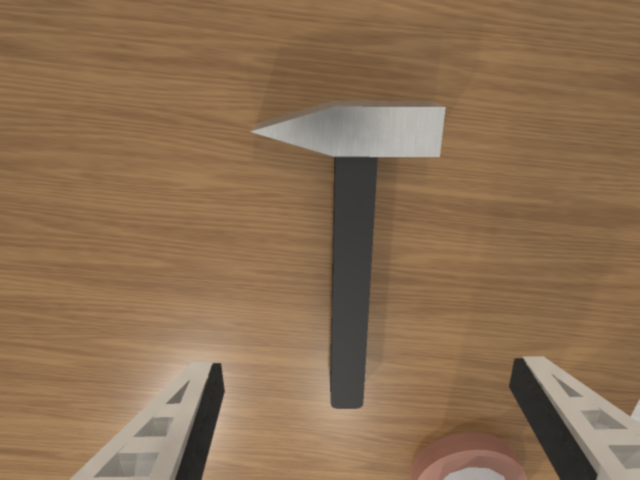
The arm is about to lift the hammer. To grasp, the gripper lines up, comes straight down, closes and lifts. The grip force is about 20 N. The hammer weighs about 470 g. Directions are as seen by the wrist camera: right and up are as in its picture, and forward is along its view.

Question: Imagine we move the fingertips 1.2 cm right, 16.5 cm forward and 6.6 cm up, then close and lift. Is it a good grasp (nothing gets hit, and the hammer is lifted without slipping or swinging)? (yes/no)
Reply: yes

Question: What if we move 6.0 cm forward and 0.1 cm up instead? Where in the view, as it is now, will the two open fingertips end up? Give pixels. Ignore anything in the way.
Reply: [258, 323] and [440, 320]

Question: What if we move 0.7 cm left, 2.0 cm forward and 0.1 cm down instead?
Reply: [213, 359] and [454, 355]
